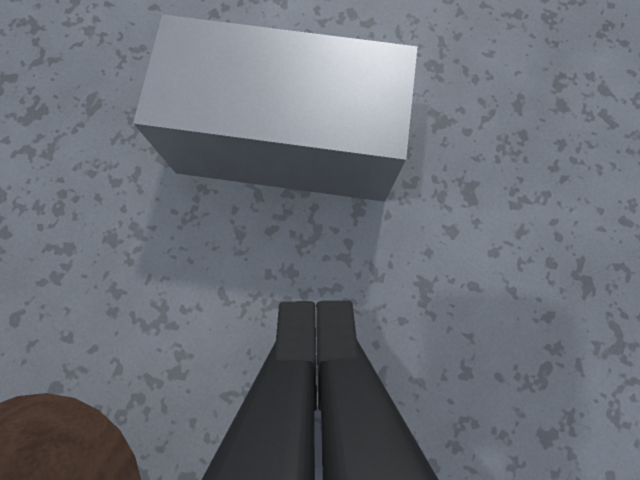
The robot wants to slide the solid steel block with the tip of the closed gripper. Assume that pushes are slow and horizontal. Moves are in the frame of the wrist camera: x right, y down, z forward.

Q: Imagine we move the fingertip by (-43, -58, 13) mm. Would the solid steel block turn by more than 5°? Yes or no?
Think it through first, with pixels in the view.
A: The push goes from (316, 327) to (159, 103).
In the view, it goes mostly up.
The center of mass is at (283, 116). Projected to the push's height, it's at (282, 106).
The push's line passes left of the center of mass.
Pushing up, left of the center of mass, turns it clockwise.
Answer: Yes
